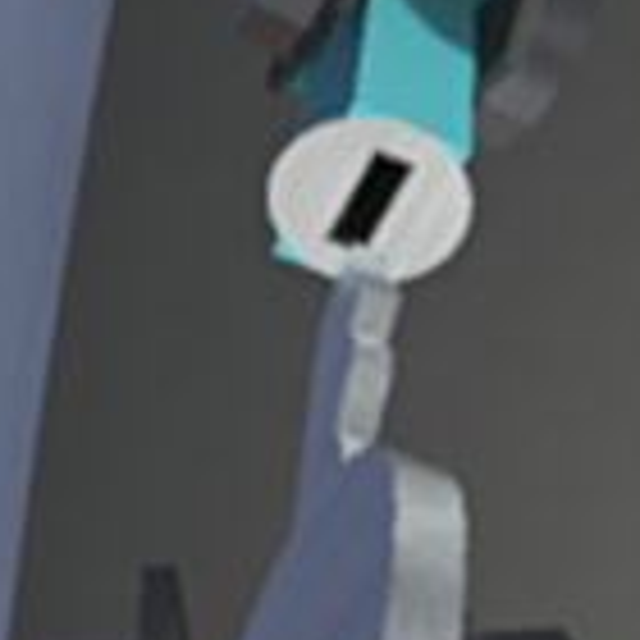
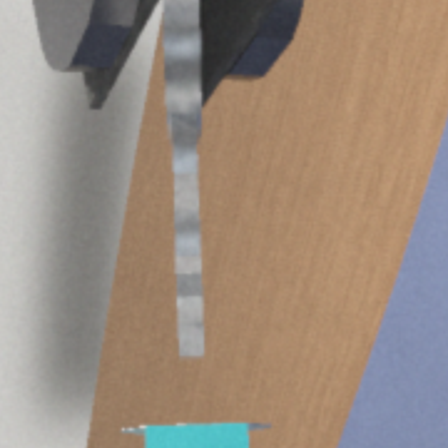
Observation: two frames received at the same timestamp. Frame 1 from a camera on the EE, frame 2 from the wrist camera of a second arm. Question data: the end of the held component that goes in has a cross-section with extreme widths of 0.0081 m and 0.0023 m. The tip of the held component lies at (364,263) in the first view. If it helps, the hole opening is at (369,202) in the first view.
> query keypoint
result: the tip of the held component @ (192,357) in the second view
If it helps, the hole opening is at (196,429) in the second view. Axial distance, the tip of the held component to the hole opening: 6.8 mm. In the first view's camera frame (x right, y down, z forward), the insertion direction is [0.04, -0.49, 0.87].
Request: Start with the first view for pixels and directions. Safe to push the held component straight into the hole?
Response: Yes. It's lined up and straight, so slide it straight in.
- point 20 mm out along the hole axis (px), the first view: (346,398)
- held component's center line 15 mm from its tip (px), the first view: (348,419)
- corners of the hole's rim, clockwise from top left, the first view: (375,147), (416,164), (363,255), (323,239)
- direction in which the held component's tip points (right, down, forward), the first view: [0.04, -0.49, 0.87]
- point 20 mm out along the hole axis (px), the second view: (189,222)
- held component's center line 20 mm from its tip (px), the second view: (185,157)
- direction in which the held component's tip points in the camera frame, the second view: [0.04, 0.97, -0.24]
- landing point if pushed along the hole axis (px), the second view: (194,429)
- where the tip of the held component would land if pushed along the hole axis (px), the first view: (371,203)
